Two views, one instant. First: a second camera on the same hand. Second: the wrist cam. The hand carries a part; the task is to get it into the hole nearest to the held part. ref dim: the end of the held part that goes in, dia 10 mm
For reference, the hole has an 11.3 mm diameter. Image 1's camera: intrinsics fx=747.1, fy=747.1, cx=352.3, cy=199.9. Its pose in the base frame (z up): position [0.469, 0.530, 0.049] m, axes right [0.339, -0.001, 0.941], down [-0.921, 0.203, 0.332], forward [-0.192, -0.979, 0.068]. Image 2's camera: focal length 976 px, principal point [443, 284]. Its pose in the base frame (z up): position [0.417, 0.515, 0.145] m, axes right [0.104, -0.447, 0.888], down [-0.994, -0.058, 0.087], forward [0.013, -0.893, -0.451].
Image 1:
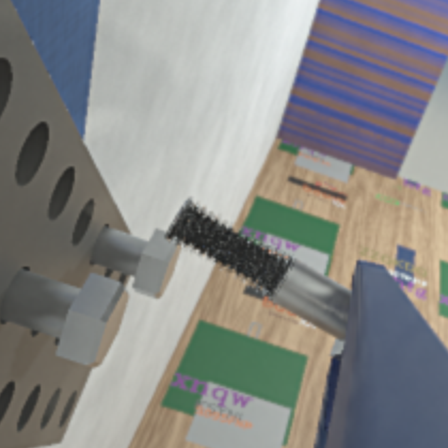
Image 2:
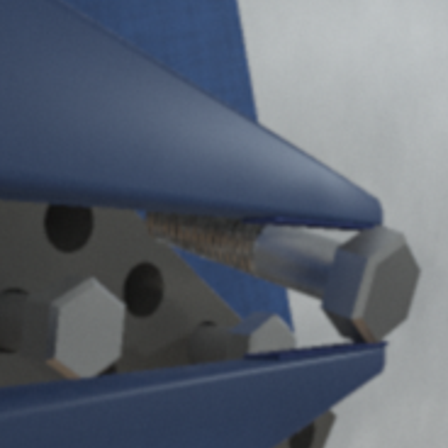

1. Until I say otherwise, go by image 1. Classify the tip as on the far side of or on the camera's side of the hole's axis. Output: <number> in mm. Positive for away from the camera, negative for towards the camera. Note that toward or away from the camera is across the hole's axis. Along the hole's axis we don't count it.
-1

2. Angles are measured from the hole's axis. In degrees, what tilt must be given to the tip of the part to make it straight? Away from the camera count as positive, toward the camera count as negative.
+3.8°

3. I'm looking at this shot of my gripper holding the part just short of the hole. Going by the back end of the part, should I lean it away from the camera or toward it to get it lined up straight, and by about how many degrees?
Toward the camera, 3.8°

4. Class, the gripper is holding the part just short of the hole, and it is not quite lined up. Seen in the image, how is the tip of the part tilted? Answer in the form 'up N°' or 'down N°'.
up 11.1°

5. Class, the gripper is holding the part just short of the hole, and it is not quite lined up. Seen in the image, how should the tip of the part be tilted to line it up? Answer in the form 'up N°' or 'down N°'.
down 11.1°
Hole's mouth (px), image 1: [62, 193]
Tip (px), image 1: [176, 217]
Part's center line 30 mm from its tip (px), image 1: [309, 294]
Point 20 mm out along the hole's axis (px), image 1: [161, 227]
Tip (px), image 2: [165, 212]
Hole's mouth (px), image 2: [69, 222]
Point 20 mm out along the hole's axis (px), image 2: [153, 229]
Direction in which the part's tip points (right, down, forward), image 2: [-0.85, -0.29, 0.44]
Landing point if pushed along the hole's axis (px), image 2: [71, 205]
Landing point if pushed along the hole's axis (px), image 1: [66, 179]
